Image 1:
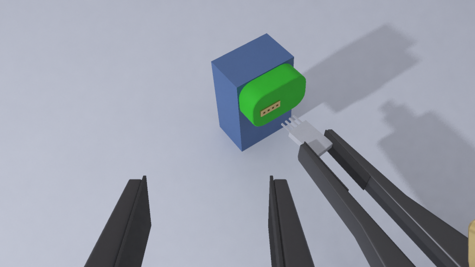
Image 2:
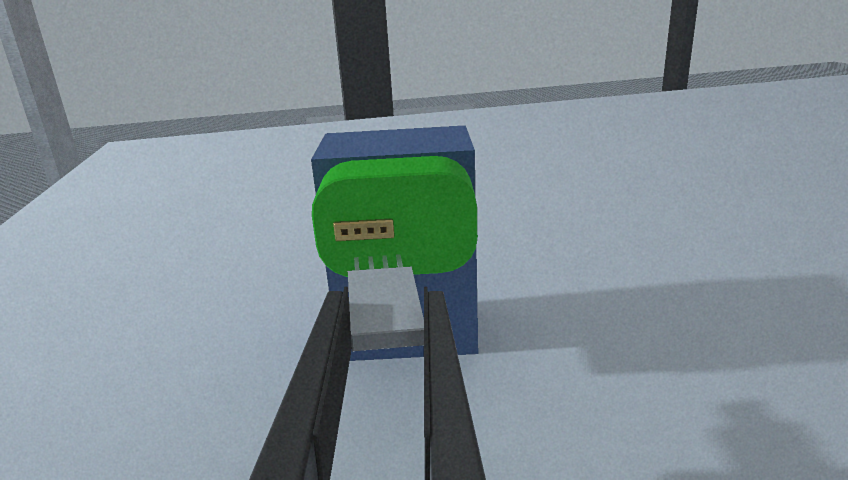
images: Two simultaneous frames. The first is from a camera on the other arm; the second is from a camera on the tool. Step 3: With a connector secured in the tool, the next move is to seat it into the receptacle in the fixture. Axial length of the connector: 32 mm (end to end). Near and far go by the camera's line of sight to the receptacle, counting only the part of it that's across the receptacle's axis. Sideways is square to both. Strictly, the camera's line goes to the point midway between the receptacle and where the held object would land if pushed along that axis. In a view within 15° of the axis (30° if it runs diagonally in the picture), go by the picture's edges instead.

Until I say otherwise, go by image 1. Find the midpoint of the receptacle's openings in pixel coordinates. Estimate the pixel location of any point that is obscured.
x=271, y=109
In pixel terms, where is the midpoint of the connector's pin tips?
x=287, y=119
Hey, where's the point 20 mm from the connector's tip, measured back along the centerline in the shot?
x=309, y=139
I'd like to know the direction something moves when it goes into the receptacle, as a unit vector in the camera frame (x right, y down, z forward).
[-0.57, -0.63, 0.53]
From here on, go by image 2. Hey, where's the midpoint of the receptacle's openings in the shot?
x=363, y=231
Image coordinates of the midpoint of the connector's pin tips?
x=377, y=257
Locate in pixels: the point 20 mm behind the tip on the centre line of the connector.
x=383, y=304
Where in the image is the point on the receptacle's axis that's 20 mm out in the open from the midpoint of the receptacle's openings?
x=357, y=265
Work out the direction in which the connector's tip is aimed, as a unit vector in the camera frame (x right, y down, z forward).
[-0.14, -0.48, 0.87]
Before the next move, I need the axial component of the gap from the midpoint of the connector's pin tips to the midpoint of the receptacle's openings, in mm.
12.1
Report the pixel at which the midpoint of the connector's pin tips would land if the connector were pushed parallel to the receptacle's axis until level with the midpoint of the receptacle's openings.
x=379, y=237
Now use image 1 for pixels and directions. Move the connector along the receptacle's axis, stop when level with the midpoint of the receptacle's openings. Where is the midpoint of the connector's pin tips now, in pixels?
x=276, y=108
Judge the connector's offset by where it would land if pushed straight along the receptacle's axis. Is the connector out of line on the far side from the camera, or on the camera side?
On the far side from the camera, 3.9 mm.
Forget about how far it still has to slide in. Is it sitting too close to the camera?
No
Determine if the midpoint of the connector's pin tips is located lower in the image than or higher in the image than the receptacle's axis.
higher
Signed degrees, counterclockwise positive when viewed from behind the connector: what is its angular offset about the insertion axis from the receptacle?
-3
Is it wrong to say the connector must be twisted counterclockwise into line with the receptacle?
No
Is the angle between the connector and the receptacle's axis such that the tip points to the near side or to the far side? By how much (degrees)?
8° to the near side
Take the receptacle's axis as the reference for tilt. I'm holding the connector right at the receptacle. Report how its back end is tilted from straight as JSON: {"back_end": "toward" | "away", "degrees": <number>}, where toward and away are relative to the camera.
{"back_end": "away", "degrees": 8}
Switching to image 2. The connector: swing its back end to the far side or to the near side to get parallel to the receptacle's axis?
near side
